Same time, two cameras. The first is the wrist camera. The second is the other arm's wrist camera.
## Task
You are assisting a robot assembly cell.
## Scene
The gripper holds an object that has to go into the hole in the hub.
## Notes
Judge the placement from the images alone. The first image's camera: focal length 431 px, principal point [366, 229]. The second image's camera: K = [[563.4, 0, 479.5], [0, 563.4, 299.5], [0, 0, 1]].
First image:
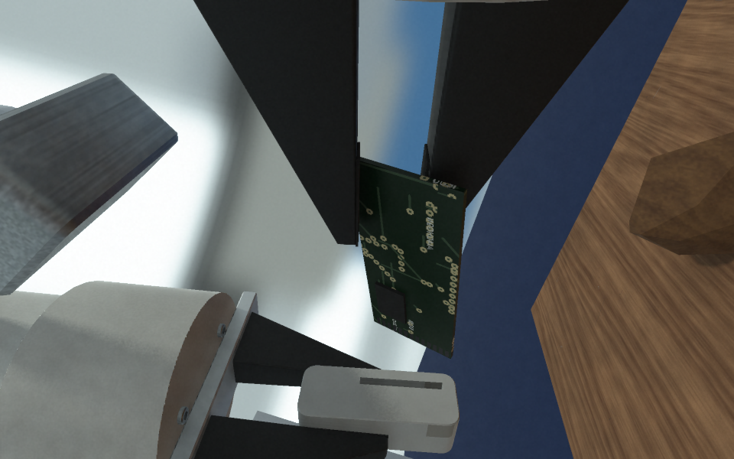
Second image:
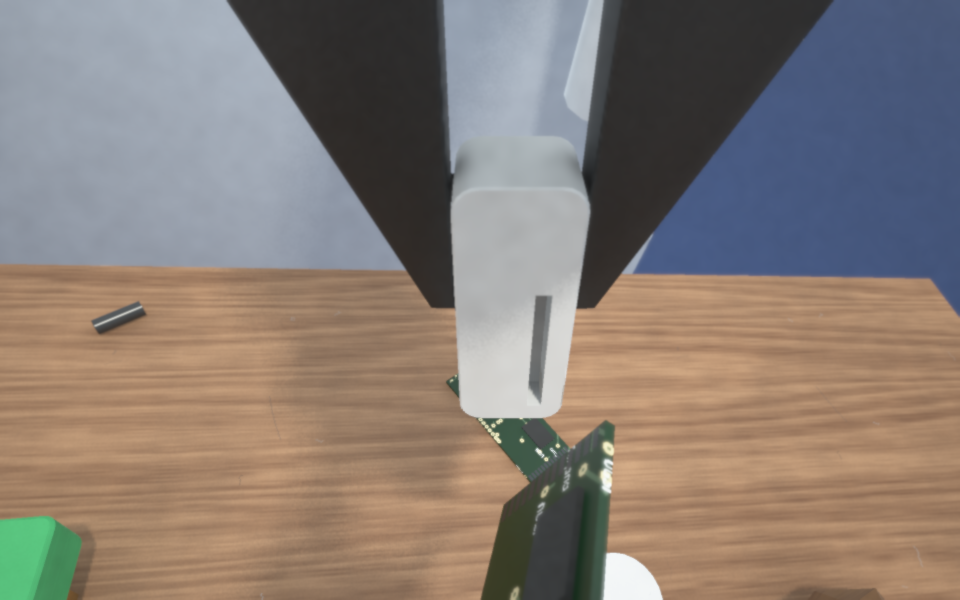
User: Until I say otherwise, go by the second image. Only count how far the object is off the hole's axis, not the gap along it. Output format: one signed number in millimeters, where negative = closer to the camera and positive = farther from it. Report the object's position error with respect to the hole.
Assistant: 2
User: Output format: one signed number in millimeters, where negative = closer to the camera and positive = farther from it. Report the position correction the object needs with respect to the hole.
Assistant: -2
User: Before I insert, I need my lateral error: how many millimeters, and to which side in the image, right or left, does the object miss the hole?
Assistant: 1 mm, right
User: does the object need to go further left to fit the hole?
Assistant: yes
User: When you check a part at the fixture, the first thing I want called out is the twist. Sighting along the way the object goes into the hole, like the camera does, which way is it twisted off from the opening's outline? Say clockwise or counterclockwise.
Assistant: clockwise
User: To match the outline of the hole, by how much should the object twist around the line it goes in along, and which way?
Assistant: Anticlockwise, 30°.
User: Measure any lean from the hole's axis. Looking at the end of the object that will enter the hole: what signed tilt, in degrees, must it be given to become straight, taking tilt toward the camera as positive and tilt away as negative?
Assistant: 9°
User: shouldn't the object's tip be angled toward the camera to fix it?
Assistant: yes
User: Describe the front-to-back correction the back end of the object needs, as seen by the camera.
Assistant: Leaning away from the camera
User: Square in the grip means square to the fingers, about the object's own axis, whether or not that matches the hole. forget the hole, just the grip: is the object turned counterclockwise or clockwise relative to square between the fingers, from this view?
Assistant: clockwise
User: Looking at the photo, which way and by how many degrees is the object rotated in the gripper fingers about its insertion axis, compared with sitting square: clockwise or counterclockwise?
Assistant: clockwise, 31°
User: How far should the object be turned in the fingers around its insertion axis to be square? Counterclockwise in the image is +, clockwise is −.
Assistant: 31°
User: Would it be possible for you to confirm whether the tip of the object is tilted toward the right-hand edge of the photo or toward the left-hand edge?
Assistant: It is tilted toward the right-hand edge.
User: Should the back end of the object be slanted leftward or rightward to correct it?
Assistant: It should be slanted rightward.
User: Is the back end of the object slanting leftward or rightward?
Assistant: It slants leftward.
